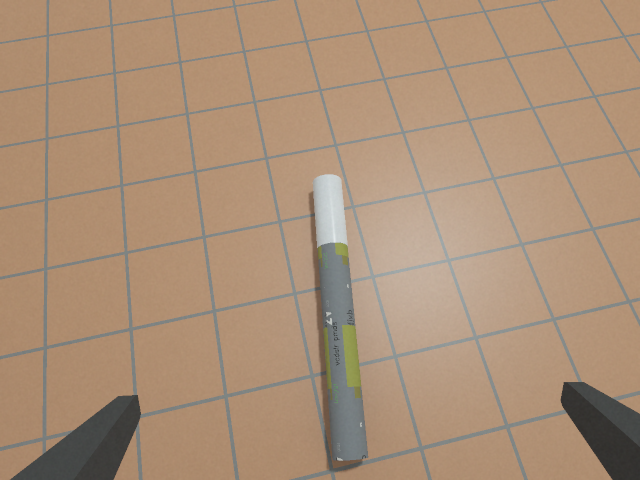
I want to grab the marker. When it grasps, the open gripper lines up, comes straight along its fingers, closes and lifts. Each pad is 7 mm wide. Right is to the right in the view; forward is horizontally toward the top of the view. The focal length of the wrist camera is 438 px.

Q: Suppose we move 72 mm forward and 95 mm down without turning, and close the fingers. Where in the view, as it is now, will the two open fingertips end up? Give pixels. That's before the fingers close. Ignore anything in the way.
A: [228, 262] and [439, 256]

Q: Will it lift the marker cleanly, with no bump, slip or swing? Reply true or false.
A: true
